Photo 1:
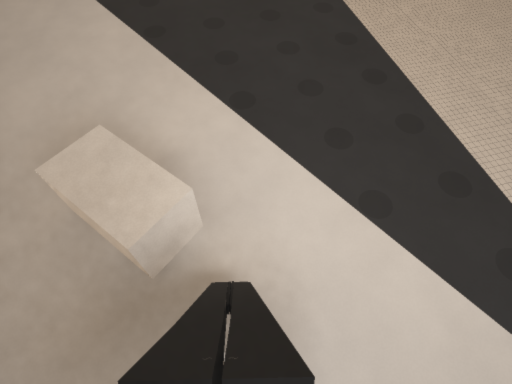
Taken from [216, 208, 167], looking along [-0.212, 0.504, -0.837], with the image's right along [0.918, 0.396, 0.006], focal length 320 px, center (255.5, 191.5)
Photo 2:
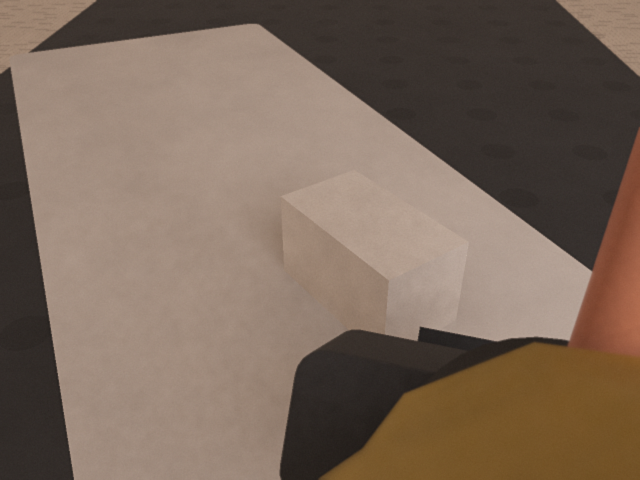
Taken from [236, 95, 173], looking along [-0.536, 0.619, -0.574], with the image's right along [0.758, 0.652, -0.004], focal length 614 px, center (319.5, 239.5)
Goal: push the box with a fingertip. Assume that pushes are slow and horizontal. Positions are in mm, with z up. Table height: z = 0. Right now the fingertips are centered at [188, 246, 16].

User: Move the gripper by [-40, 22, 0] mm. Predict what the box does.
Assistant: It slides, and turns counterclockwise by about 5° (seen from above).

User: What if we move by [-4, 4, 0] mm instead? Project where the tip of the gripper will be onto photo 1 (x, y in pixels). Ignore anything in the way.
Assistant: [228, 275]

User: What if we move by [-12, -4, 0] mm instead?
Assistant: [205, 282]

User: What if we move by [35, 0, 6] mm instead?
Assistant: [302, 312]

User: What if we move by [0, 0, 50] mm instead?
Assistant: [222, 241]

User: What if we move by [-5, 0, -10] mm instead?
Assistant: [222, 287]

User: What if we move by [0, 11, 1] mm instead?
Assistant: [240, 265]
